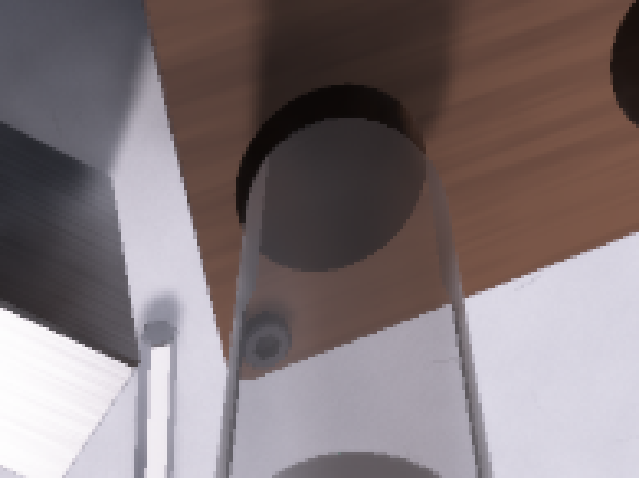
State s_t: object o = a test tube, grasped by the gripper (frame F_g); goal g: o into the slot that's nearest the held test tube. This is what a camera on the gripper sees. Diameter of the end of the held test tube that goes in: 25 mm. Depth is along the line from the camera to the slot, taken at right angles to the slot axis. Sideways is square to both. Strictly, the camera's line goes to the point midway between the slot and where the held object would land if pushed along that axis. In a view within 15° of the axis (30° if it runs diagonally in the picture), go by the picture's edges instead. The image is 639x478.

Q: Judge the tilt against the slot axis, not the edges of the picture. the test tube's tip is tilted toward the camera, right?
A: no

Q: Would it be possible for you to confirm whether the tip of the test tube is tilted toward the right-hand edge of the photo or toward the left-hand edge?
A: It is tilted toward the right-hand edge.
